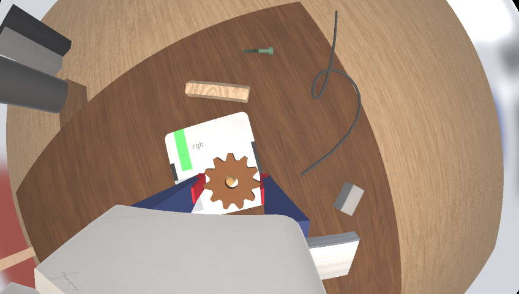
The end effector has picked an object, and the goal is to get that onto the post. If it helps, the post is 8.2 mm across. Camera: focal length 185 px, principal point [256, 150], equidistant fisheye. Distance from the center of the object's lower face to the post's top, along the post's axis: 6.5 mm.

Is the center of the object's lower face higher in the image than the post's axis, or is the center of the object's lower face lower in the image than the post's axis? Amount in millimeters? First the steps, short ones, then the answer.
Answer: Leading end at [232, 180], post at [228, 181]
Gap along the axis ≈ 6.5 mm
Pushed straight on, it lands at [233, 179]
Its miss has a component of 2.3 px toward the top of the picture
Scale that way ≈ 1.16 px/mm
Offset = 2.3 / 1.16 = 2.0 mm
Answer: 2.0 mm higher
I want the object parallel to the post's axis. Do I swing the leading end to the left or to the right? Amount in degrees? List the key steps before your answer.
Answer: Leading end at [232, 180]
10 mm back along its center line: [230, 182]
If it were straight, that would be at [230, 182]
The difference has a component of 0.2 px to the right
At about 1.3 px/mm, that's 0.2 / 1.3 = 0.2 mm
Its rear end leans asin(0.2 / 10) = 1° that way, so its leading end points to the left
Answer: 1° right
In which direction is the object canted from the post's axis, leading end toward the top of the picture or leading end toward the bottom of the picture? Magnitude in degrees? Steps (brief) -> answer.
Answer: Leading end at [232, 180]
10 mm back along its center line: [230, 182]
If it were straight, that would be at [230, 182]
The difference has a component of 0.2 px toward the bottom of the picture
At about 1.29 px/mm, that's 0.2 / 1.29 = 0.2 mm
Its rear end leans asin(0.2 / 10) = 1° that way, so its leading end points toward the top of the picture
Answer: 1° up
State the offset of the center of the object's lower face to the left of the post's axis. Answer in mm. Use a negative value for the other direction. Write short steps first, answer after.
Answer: Leading end at [232, 180], post at [228, 181]
Gap along the axis ≈ 6.5 mm
Pushed straight on, it lands at [233, 179]
Its miss has a component of 4.4 px to the right
Scale that way ≈ 1.16 px/mm
Offset = 4.4 / 1.16 = 3.8 mm
Answer: -3.8
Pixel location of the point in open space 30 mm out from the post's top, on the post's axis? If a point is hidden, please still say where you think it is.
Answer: [222, 188]
